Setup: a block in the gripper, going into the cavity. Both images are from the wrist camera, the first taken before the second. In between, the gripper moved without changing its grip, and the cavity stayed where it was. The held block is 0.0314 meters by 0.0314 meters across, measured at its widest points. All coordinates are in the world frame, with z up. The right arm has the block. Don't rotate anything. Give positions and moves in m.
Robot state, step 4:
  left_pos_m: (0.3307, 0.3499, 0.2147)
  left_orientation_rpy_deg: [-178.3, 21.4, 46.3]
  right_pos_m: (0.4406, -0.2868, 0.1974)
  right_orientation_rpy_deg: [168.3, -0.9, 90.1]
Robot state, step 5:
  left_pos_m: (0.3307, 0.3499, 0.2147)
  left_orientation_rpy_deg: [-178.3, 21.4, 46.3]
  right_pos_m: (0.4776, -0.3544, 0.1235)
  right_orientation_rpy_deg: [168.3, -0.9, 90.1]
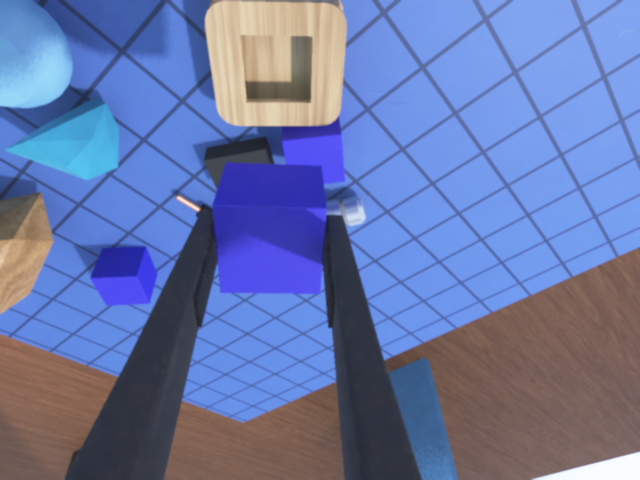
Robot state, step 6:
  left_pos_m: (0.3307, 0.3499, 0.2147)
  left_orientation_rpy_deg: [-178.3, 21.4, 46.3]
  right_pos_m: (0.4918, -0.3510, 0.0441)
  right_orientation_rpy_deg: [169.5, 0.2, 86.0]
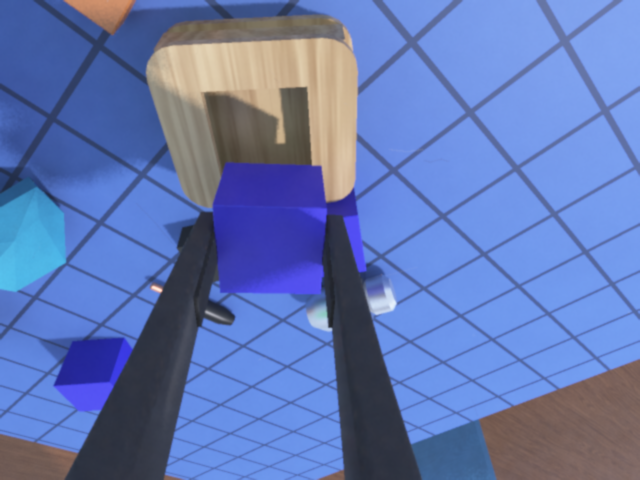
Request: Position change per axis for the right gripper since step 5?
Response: (0.0142, 0.0034, -0.0794)

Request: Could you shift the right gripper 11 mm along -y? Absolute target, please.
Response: (0.4918, -0.3620, 0.0441)

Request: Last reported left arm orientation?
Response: [-178.3, 21.4, 46.3]
